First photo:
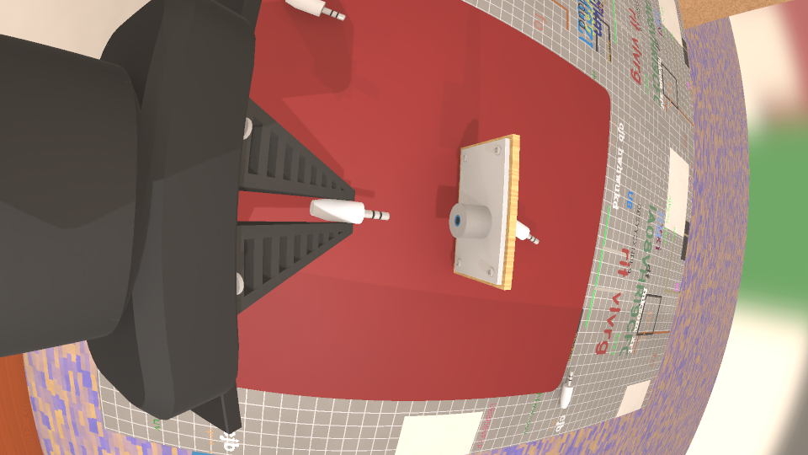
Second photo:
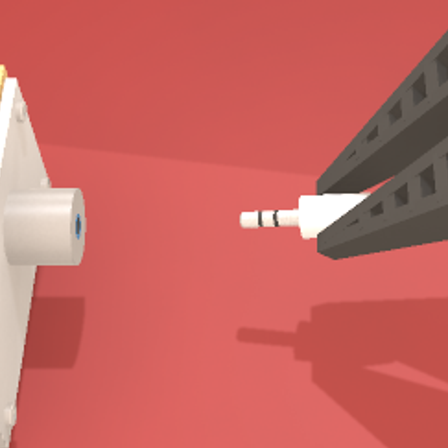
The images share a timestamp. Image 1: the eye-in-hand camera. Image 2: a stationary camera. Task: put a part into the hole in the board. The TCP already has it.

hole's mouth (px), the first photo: [457, 220]
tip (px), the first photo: [388, 216]
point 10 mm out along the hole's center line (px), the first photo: [439, 219]
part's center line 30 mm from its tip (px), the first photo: [325, 209]
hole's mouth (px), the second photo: [78, 226]
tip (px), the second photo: [240, 220]
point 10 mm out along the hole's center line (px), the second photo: [121, 225]
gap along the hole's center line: 3.7 cm
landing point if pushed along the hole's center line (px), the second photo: [76, 221]
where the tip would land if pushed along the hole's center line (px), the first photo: [459, 220]

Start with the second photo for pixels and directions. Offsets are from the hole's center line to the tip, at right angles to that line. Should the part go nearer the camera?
No

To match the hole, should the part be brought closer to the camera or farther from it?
Farther

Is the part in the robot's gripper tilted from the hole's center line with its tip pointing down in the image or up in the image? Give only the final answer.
down

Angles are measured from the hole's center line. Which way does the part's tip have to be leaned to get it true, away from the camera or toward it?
Toward

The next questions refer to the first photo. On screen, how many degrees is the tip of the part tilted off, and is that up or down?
3°, down

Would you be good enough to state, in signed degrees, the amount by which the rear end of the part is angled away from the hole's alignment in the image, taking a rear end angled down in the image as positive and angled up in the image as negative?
-3°
